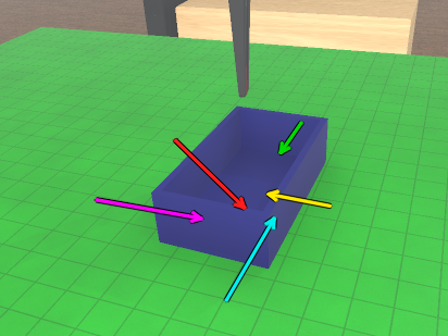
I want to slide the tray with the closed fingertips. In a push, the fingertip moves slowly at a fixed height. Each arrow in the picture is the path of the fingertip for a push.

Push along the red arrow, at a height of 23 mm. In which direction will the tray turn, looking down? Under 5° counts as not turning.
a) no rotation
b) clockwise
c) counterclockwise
c
